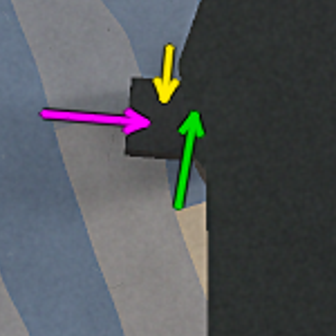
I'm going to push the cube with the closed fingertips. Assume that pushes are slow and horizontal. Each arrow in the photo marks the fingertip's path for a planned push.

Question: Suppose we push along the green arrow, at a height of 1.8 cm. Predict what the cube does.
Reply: It slides, and turns counterclockwise by about 40° (seen from above).

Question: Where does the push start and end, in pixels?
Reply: From (178, 206) to (194, 114)
